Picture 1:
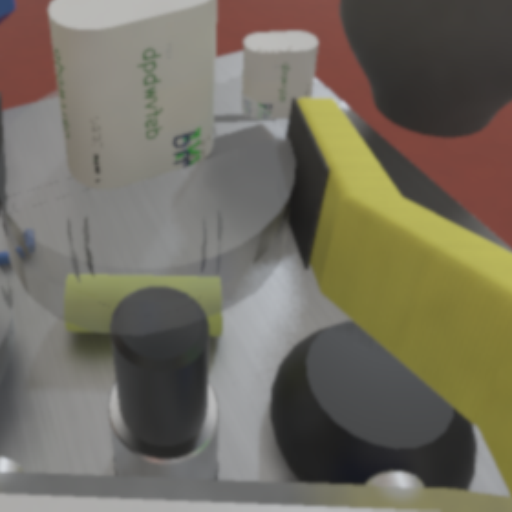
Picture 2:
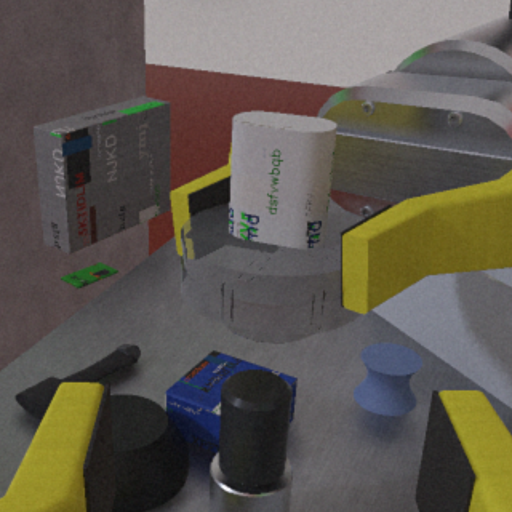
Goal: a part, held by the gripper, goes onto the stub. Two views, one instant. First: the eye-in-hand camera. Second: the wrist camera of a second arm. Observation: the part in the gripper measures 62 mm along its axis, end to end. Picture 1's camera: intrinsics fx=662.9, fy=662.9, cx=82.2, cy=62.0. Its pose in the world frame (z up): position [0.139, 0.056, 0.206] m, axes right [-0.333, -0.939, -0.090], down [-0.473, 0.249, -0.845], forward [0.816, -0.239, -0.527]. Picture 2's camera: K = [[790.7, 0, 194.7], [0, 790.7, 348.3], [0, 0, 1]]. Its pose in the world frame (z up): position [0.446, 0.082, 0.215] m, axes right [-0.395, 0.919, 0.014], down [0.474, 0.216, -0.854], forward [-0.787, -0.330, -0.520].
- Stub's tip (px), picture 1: (158, 321)
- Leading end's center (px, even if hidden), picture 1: (145, 252)
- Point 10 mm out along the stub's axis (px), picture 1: (157, 293)
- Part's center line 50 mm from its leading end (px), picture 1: (136, 58)
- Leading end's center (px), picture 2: (271, 317)
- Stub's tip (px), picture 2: (257, 385)
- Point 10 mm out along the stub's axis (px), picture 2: (258, 360)
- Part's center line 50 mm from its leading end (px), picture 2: (281, 164)
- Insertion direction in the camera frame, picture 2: [-0.01, 0.85, 0.52]
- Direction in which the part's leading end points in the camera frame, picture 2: [-0.01, 0.86, 0.52]
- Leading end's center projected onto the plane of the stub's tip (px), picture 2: (266, 386)
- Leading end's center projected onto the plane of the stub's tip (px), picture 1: (149, 328)

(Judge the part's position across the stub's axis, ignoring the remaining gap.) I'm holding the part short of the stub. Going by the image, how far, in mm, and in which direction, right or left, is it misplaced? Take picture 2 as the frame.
3 mm, right

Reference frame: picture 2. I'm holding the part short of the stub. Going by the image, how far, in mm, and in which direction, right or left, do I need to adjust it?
3 mm, left

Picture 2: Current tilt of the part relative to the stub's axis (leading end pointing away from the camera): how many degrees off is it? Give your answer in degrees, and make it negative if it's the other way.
-0.3
